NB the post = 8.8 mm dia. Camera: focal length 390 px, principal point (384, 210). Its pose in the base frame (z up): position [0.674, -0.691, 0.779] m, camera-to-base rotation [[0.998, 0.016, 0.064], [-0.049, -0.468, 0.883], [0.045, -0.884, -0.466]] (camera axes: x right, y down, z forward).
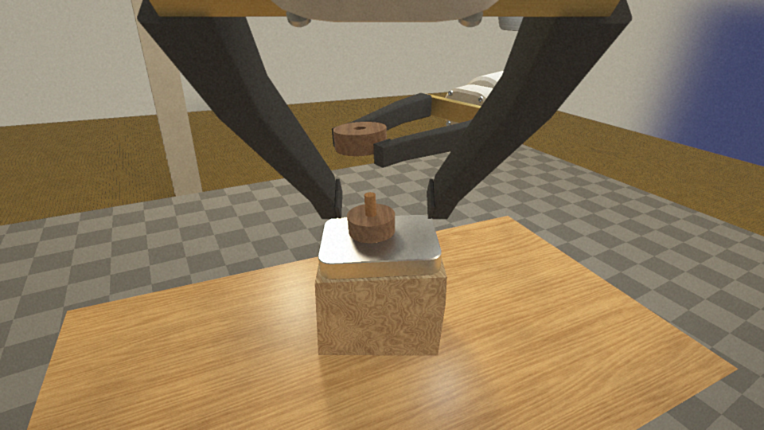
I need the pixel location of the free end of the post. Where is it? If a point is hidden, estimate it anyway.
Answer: (369, 194)
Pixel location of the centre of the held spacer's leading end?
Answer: (361, 148)
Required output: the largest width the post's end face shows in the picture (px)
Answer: 11 px
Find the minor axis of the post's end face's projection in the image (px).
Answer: 5 px
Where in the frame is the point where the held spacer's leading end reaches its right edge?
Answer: (387, 146)
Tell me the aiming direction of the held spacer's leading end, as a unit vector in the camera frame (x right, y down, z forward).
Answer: [0.05, 0.90, 0.43]
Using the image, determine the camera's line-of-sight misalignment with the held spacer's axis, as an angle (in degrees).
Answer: 73 degrees
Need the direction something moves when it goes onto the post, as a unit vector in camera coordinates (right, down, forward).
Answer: [0.03, 0.88, 0.47]
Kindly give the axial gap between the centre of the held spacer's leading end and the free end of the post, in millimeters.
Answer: 36.1 mm
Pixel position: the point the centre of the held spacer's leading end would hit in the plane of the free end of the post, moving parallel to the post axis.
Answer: (363, 192)
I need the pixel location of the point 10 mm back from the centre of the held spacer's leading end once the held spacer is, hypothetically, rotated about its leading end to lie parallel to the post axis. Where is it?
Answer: (360, 135)
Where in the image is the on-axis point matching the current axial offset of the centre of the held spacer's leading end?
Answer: (367, 150)
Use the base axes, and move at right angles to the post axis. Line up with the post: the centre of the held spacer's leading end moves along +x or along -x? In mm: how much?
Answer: +x, 4.6 mm
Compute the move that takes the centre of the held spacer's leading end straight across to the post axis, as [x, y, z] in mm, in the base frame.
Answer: [4.6, -4.4, 0.3]
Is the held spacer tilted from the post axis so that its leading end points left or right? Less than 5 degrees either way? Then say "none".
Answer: none
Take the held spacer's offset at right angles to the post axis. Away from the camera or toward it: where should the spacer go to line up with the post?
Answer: Toward it
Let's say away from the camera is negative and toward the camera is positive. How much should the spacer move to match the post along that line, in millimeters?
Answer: +4.5 mm
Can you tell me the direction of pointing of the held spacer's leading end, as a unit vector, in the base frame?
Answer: [0.09, -0.04, -1.00]
